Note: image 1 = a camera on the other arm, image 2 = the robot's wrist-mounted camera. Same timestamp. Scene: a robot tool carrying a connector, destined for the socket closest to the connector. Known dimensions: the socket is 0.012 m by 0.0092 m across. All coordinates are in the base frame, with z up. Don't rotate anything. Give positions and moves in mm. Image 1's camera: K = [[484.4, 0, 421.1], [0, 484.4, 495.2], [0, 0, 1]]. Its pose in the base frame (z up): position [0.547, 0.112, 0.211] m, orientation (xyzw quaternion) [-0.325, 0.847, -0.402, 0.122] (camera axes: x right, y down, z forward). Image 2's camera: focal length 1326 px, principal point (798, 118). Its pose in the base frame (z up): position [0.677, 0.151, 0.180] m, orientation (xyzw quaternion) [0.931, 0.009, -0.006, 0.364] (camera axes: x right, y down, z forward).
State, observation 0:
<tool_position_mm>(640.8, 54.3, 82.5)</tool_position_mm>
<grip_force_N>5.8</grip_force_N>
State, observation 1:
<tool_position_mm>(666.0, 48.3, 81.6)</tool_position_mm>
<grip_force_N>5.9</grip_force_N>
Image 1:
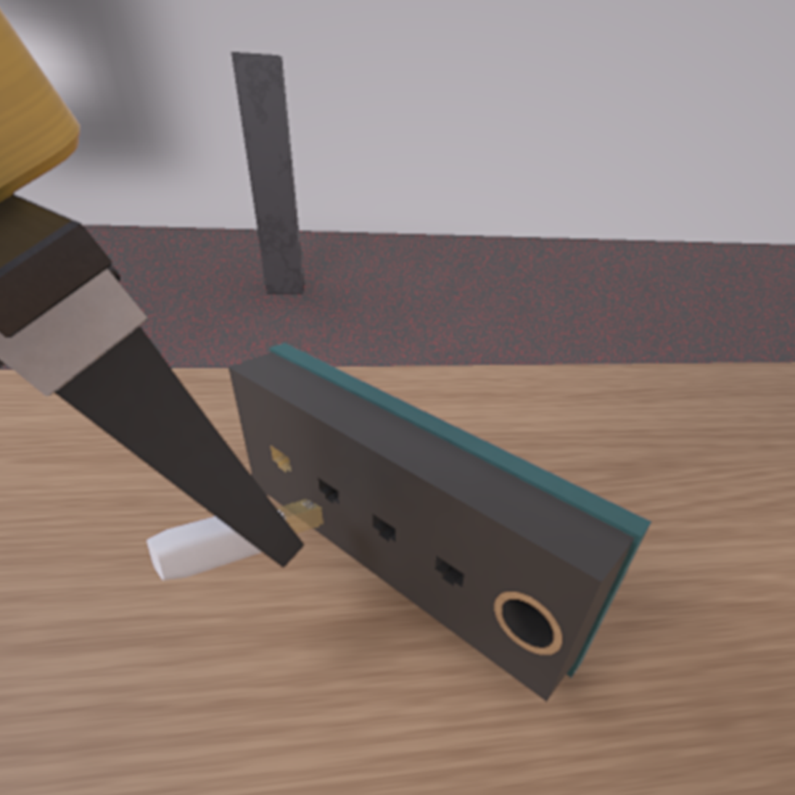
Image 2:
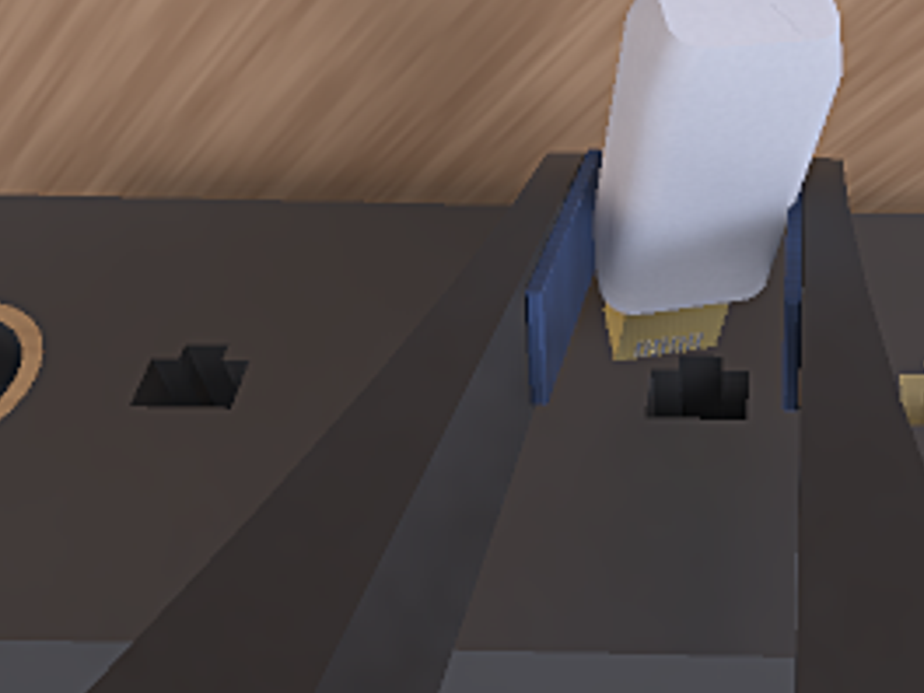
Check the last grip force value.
5.9 N
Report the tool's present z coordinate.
81.6
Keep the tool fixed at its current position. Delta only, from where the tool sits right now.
(0.0, 0.0, 0.0)
